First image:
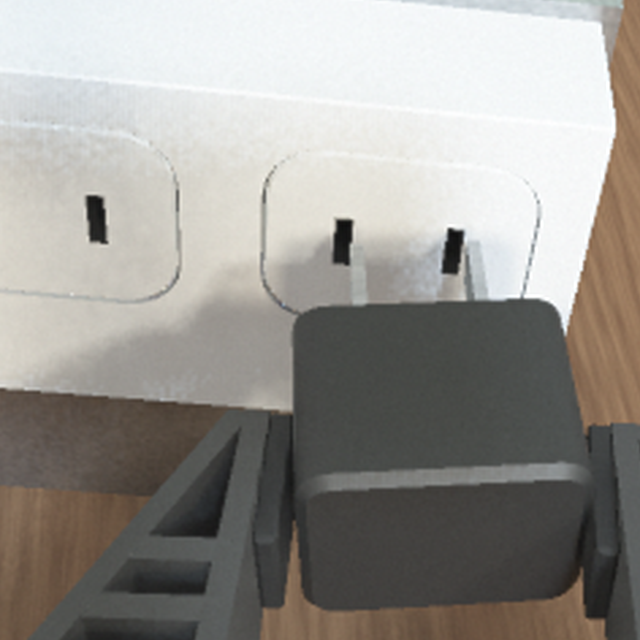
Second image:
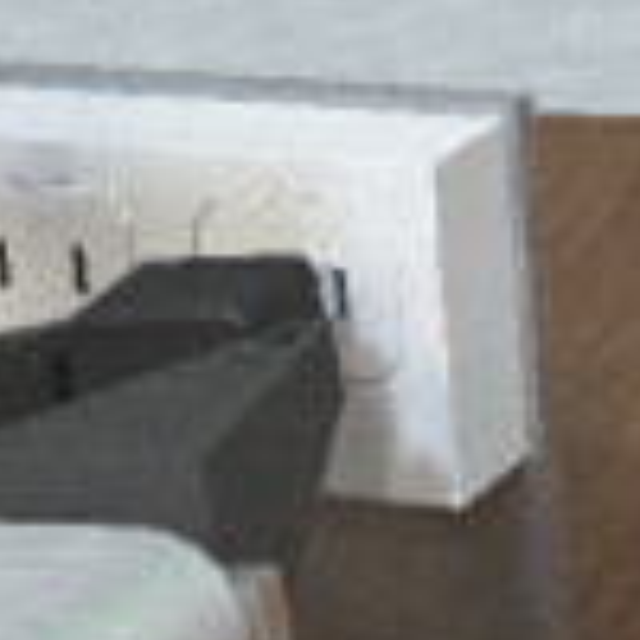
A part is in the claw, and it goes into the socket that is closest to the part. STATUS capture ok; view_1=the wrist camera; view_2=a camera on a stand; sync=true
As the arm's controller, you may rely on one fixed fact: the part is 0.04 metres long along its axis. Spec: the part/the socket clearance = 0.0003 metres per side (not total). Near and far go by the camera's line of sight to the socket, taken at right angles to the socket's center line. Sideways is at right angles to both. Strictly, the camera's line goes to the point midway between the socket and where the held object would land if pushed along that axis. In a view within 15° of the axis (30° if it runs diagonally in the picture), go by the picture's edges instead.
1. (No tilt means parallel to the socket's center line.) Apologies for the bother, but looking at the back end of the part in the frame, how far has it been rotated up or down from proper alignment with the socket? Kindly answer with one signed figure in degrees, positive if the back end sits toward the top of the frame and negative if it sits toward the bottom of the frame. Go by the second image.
-3°

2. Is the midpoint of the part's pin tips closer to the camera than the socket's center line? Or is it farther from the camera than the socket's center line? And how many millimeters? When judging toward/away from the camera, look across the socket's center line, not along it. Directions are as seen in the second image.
closer, 2.9 mm

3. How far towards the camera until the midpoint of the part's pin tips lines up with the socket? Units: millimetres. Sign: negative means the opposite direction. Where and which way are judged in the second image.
-2.9

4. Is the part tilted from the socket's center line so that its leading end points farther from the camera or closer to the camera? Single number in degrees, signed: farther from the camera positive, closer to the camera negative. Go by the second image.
4

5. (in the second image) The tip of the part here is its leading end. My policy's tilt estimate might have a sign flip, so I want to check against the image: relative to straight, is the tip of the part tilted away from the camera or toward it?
The tip is tilted away from the camera.

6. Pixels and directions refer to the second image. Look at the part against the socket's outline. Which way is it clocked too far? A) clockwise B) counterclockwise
B

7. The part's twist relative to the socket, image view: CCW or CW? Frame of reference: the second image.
CCW
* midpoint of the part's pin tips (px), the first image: (414, 261)
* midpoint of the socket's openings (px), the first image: (398, 246)
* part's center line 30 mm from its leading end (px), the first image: (436, 468)
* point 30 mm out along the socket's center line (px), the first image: (390, 441)
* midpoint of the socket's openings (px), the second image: (297, 290)
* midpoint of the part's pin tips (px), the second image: (288, 285)
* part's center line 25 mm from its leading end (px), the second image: (210, 349)
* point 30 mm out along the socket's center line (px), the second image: (186, 365)
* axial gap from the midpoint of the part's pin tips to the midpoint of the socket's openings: 5.4 mm
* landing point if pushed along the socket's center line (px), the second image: (307, 272)
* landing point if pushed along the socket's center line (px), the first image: (415, 230)

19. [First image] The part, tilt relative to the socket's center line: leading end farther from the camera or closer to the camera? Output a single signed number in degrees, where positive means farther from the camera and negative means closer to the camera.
-1
